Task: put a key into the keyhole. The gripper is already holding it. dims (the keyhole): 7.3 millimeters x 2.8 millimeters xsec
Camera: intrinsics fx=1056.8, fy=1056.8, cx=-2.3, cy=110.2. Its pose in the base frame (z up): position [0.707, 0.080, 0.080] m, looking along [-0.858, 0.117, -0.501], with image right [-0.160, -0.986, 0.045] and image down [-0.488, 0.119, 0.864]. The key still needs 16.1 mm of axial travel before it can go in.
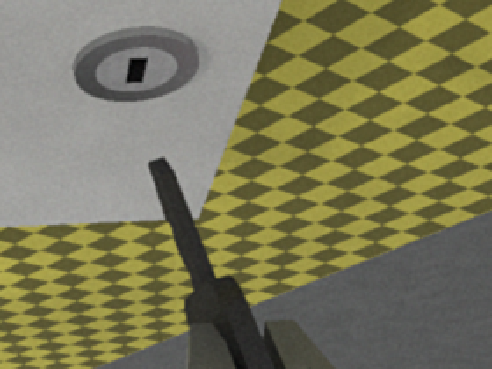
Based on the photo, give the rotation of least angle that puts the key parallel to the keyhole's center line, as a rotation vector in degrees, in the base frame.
[-14, 13, 0]

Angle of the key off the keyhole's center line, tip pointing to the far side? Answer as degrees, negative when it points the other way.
-13

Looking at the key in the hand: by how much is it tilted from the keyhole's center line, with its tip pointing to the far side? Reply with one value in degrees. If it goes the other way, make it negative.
-13

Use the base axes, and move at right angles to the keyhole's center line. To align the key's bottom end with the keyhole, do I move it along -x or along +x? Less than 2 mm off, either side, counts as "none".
none

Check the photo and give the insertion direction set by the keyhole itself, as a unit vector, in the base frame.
[0.00, 0.00, -1.00]

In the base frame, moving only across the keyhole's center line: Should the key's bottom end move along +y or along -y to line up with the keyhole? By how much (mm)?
1 mm +y

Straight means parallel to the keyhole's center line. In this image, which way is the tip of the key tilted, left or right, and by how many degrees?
Left, 13 degrees

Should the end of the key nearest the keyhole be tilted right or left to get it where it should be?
right
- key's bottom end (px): [155, 161]
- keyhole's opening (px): [136, 70]
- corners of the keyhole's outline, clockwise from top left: [129, 57], [148, 57], [142, 82], [125, 83]
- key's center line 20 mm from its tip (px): [206, 289]
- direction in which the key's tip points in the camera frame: [-0.31, -0.90, 0.32]
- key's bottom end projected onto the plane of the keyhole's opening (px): [143, 68]
